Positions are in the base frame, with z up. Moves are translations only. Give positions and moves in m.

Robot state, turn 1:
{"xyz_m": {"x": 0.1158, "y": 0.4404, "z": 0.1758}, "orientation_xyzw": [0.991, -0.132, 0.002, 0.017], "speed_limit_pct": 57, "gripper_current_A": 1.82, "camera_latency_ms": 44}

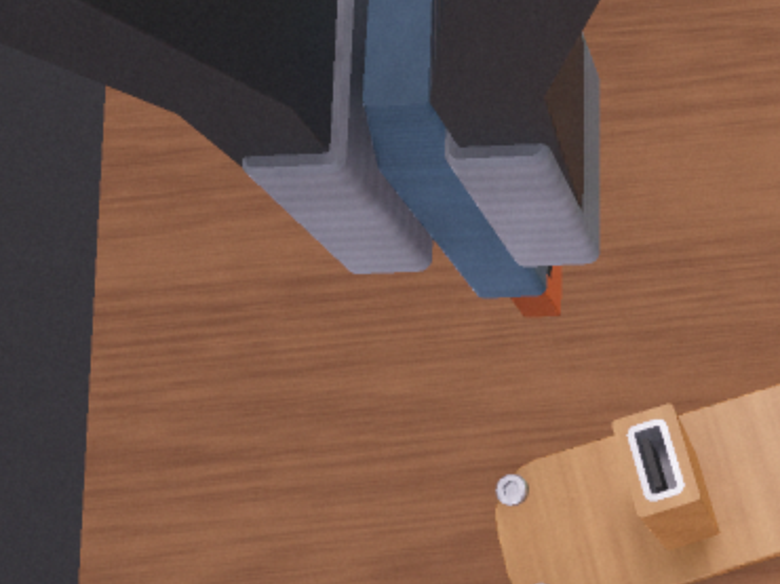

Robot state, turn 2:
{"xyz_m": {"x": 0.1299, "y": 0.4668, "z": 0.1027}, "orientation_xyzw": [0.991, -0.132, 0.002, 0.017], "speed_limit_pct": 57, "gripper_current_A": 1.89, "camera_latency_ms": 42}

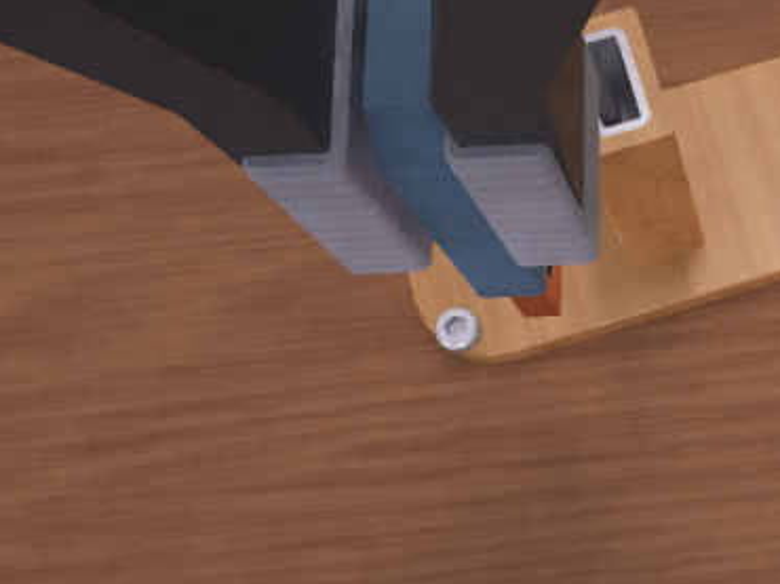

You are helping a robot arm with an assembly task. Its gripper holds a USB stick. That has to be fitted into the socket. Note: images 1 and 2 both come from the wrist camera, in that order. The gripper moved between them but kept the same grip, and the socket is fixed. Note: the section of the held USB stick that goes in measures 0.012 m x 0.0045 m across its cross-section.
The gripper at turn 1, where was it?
{"x": 0.1158, "y": 0.4404, "z": 0.1758}
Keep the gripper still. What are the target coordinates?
{"x": 0.1299, "y": 0.4668, "z": 0.1027}
